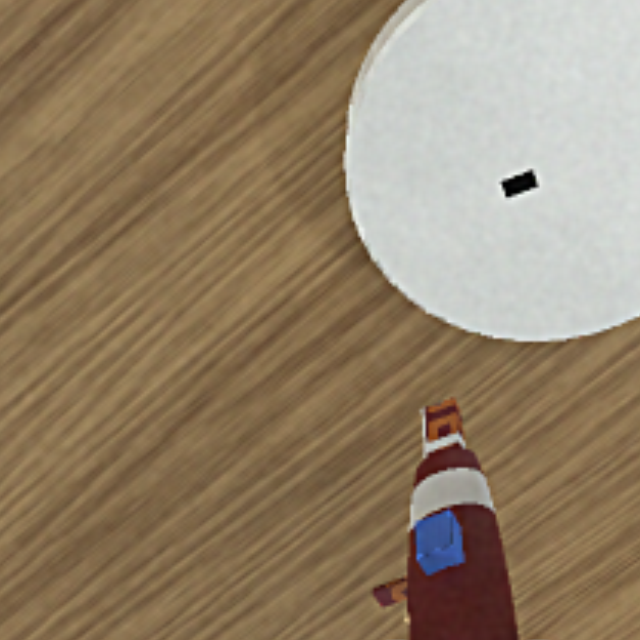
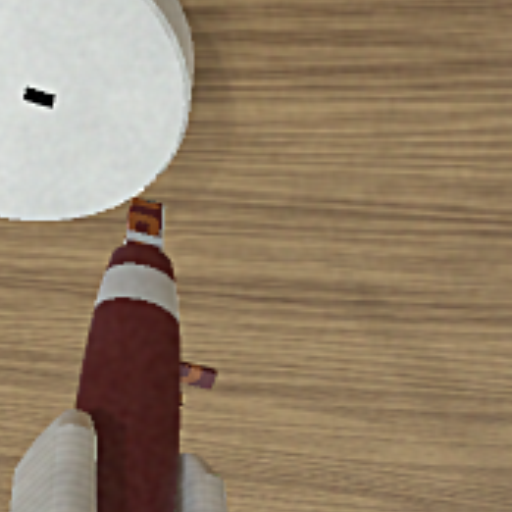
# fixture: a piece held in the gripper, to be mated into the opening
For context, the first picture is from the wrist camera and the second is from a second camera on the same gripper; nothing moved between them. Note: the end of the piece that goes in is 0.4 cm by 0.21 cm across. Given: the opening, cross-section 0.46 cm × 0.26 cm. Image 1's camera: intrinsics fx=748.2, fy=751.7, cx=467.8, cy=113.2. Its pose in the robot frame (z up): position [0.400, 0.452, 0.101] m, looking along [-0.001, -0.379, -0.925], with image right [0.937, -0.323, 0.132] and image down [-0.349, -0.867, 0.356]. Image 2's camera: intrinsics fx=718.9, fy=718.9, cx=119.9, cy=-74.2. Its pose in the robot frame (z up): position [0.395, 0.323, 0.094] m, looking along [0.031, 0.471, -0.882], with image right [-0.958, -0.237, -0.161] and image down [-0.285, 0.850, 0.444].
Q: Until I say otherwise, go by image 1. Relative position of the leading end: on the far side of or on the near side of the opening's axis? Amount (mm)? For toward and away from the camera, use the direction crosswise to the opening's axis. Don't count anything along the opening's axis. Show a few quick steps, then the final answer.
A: Image 1: leading end at [441, 408], opening at [519, 184]
Image 2: leading end at [147, 206], opening at [39, 97]
Let g be the gap along the axis, d the offset away from image 1's camera, and s the offset to the right in image 1
s ≈ -16.8 mm
In image 1 it looks 19.8 mm out along the axis: 0.48 g + 0.86 d + 0.15 s = 19.8
In image 2 it looks 7.1 mm out along the axis: 0.68 g - 0.73 d = 7.1
Solving: g = 24.0 mm, d = 12.6 mm
Final answer: far side, 12.6 mm
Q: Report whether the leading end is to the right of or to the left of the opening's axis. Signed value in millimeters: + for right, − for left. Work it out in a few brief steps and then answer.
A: Leading end at [441, 408], opening at [519, 184]
Gap along the axis ≈ 23.9 mm
Pushed straight in, it lands at [424, 289]
Its miss has a component of 118.6 px left
Scale that way ≈ 7.07 px/mm
Offset = 118.6 / 7.07 = 16.8 mm
Final answer: -16.8
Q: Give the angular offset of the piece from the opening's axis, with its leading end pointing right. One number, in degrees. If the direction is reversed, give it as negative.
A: 2
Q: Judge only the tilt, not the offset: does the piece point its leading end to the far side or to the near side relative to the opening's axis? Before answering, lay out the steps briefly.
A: If it were straight, the piece would be seen about 43° from end-on
It's seen about 46° from end-on
Its rear end leans 46 - 43 = 3° to the far side, so its leading end points to the near side
Final answer: near side
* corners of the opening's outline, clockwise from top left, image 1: [501, 182], [532, 170], [537, 186], [507, 197]
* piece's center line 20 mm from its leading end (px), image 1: [457, 579]
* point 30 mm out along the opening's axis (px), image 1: [577, 315]
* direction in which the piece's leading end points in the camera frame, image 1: [-0.11, -0.42, 0.90]
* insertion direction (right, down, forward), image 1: [-0.13, -0.36, 0.93]
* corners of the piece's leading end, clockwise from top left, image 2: [132, 196], [165, 204], [161, 216], [129, 208]
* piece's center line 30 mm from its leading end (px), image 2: [120, 487]
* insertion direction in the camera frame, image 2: [0.16, -0.44, 0.88]
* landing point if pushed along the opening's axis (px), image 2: [167, 80]
